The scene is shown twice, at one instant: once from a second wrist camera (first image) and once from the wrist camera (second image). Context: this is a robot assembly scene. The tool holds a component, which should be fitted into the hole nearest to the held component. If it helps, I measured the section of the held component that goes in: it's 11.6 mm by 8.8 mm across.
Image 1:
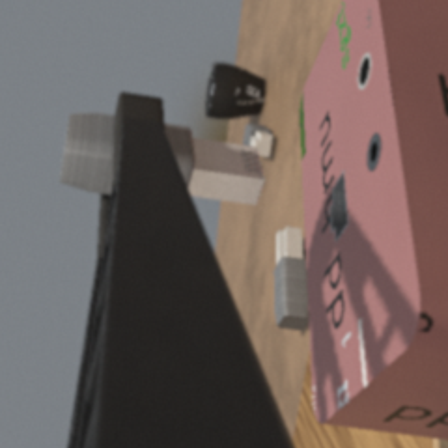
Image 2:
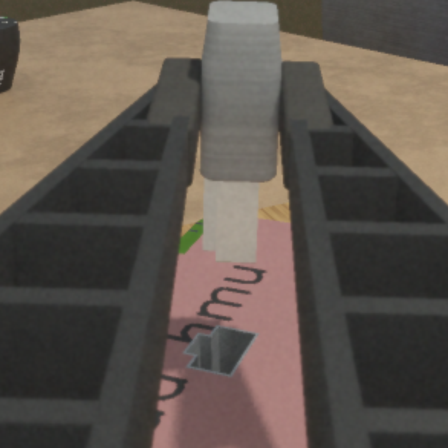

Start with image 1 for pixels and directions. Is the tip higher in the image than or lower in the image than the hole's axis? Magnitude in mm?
4.0 mm higher
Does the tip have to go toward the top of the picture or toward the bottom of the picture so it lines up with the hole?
down
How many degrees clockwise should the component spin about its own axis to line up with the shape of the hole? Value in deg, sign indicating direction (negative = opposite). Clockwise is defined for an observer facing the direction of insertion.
21
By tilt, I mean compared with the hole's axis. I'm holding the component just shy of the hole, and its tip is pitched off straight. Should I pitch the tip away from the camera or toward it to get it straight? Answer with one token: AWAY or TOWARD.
TOWARD
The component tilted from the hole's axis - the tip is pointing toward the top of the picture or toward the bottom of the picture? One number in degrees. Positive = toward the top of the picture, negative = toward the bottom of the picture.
-1
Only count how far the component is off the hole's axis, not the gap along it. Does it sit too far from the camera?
Yes.
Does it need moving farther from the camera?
No.
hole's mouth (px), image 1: x=340, y=206
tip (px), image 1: x=257, y=175
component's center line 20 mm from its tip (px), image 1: x=163, y=162
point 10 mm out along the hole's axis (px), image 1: x=292, y=199
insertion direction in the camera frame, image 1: [0.99, 0.13, 0.02]
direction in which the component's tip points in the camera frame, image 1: [0.98, 0.15, 0.10]
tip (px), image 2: x=236, y=244
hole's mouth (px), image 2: x=223, y=349
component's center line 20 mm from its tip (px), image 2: x=239, y=134
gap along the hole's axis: 17.6 mm
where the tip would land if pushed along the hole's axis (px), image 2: x=238, y=338
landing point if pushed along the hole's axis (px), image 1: x=340, y=187
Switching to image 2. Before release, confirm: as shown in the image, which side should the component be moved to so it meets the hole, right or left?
Left
